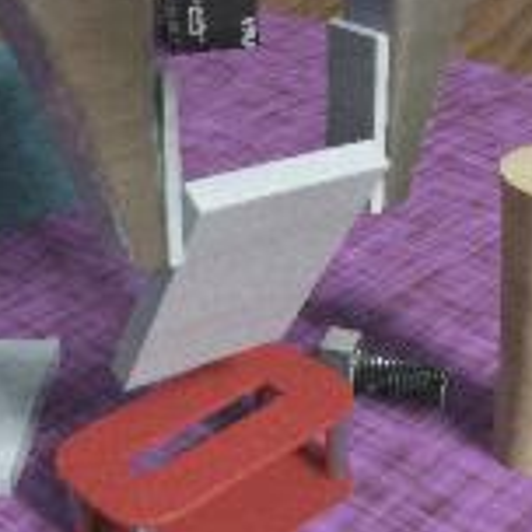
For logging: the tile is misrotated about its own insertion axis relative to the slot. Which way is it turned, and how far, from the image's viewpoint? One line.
clockwise 9 degrees
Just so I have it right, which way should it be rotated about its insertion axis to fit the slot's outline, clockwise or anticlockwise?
Anticlockwise
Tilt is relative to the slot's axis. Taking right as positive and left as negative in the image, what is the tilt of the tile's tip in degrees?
-17°
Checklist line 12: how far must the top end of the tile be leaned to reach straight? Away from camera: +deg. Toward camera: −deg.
26°
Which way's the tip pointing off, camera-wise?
Away from the camera.
